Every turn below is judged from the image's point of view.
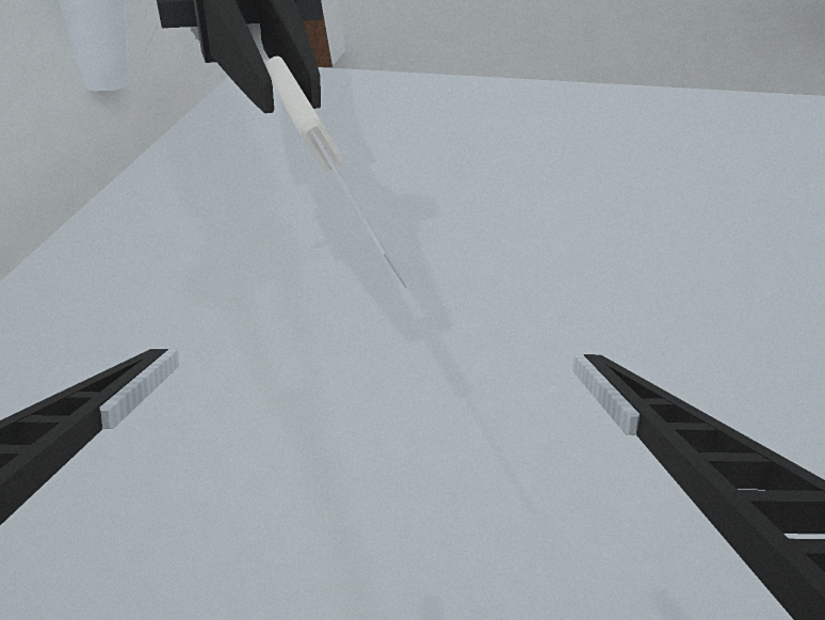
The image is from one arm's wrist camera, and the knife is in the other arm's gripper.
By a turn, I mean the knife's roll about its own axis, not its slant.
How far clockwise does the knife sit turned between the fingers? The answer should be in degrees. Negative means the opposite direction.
-28.6
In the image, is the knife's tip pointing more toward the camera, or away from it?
Toward
